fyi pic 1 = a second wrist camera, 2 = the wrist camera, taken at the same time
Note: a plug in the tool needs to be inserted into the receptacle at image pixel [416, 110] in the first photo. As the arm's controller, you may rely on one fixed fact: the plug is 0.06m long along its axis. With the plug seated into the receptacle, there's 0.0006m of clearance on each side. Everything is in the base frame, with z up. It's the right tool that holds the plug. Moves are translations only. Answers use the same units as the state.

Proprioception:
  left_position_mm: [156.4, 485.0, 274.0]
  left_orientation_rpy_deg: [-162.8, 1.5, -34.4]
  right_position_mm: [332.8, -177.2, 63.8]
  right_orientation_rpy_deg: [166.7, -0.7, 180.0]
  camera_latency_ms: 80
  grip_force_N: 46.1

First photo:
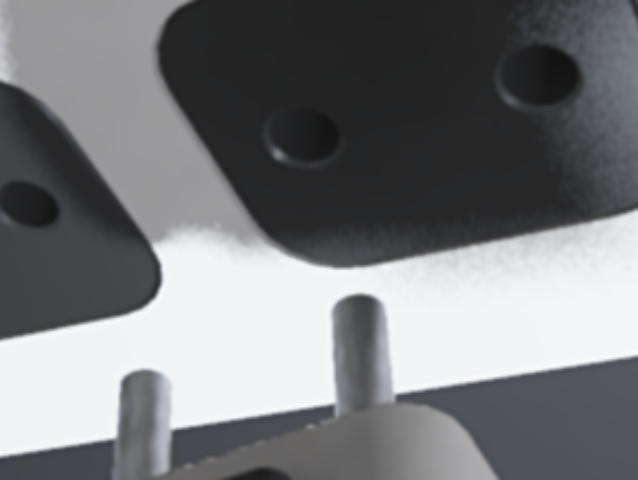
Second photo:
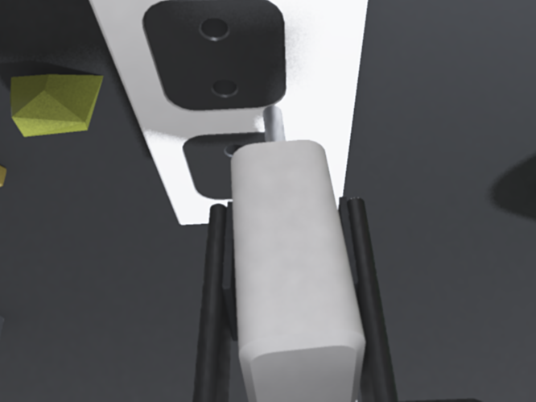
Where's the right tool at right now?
[332.8, -177.2, 63.8]

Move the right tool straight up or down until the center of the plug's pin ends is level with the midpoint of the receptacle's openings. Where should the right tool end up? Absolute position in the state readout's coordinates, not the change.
[332.8, -177.2, 53.6]
